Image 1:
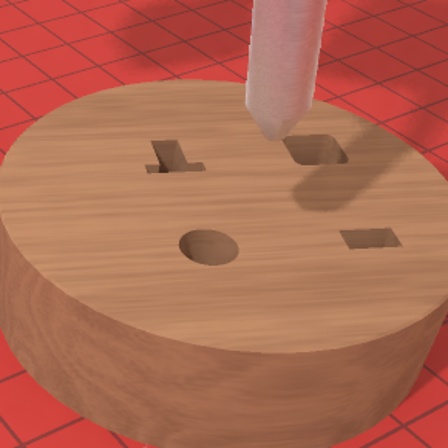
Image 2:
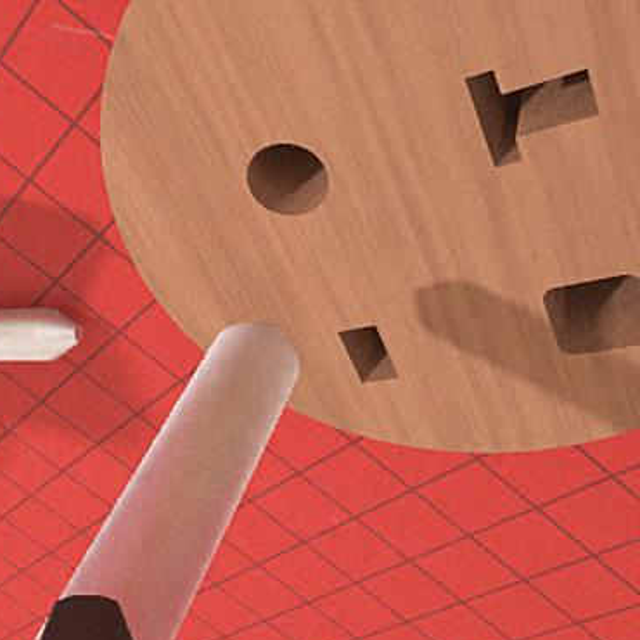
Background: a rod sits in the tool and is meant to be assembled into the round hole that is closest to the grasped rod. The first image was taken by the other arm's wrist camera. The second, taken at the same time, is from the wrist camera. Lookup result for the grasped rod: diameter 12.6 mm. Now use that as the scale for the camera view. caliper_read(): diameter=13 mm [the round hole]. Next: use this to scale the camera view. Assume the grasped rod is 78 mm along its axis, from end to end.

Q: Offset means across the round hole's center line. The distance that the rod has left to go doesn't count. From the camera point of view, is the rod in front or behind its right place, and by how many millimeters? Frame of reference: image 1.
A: Behind, 3.9 mm

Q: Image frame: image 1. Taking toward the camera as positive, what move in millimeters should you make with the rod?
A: 3.9 mm

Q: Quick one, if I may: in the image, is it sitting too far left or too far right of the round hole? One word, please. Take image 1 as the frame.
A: right

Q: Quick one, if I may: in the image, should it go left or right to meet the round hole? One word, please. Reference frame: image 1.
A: left

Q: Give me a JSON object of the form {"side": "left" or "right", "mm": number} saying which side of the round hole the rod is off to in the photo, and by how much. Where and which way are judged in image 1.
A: {"side": "right", "mm": 8.1}

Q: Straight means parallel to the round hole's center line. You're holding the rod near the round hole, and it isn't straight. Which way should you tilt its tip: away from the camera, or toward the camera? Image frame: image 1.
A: toward

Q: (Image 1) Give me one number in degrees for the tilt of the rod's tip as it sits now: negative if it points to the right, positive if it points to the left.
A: -6°

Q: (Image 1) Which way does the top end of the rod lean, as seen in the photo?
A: Left

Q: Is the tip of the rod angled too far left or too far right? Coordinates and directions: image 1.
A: Too far right
